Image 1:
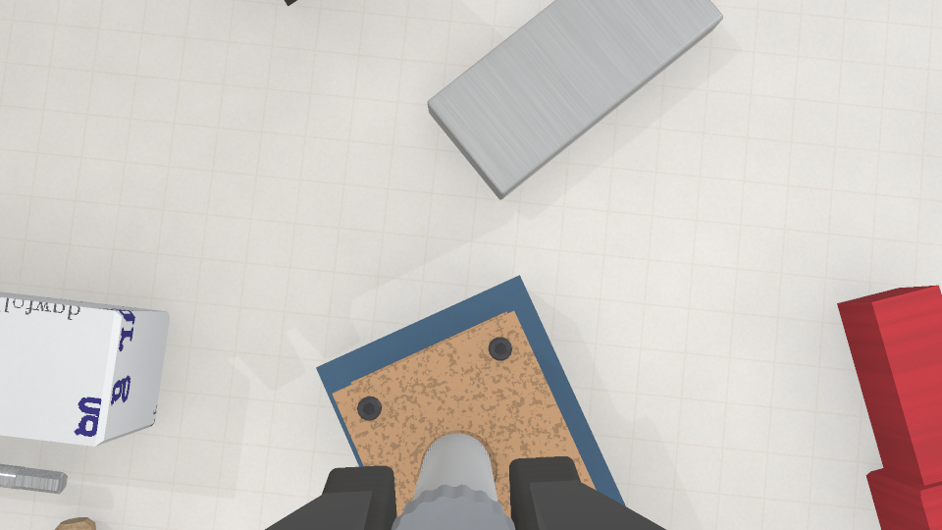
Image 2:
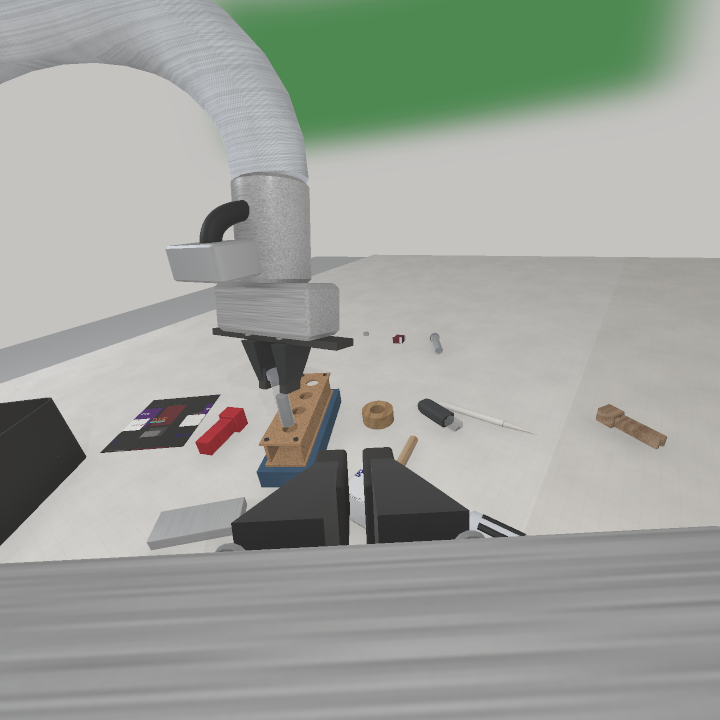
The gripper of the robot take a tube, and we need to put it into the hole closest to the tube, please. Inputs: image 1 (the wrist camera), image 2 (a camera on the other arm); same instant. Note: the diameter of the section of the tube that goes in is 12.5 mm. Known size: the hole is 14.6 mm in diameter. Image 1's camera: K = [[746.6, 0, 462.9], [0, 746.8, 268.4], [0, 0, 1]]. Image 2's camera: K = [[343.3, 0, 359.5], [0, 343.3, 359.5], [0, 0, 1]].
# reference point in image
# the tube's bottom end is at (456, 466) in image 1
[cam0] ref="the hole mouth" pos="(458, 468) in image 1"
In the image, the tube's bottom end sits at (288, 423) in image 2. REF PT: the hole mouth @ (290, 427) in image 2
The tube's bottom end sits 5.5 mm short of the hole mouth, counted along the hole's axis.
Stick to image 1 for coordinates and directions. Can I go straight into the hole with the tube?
No. Move the tube 0.2 cm toward the bottom of the picture. Then push it straight in.
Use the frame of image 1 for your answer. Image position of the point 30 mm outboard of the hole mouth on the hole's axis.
(457, 509)
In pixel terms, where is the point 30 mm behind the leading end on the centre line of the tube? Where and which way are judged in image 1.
(455, 509)
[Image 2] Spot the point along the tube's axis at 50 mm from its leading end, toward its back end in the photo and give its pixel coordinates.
(276, 376)
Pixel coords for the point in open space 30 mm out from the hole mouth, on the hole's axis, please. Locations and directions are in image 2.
(283, 400)
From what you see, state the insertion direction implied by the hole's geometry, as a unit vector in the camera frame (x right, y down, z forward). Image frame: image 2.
[0.11, 0.89, 0.44]
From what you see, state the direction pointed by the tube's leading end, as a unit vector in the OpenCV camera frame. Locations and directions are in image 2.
[0.11, 0.89, 0.44]
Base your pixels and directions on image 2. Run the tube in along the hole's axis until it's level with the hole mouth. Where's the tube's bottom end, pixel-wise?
(289, 428)
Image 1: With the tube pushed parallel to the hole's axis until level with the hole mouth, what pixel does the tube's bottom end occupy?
(457, 460)
